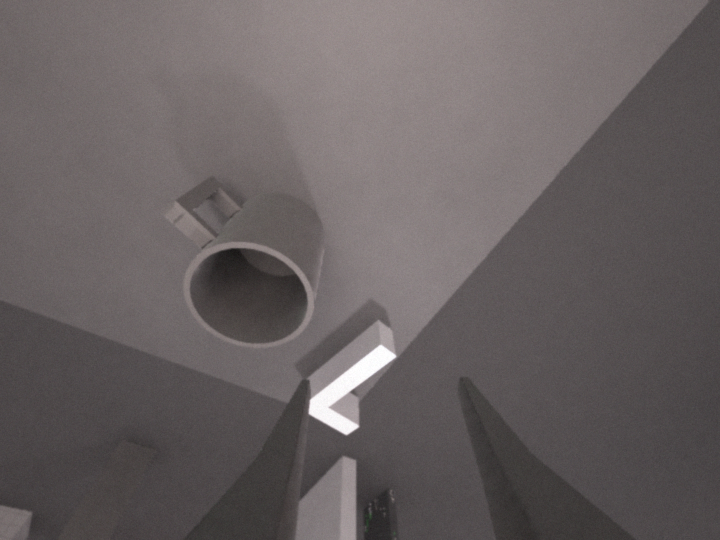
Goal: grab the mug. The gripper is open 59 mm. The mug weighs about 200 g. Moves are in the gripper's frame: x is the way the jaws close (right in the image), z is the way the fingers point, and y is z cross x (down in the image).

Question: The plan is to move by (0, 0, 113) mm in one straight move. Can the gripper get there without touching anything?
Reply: No.

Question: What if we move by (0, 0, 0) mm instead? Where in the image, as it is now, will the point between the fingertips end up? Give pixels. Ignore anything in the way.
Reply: (384, 384)

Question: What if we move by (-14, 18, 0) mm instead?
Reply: (349, 414)

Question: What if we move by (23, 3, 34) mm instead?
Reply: (425, 333)

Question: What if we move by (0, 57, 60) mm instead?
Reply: (374, 371)

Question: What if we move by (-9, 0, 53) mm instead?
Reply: (360, 306)

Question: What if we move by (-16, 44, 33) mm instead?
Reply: (347, 392)

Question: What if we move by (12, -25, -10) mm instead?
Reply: (426, 358)

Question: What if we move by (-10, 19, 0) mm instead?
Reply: (360, 416)
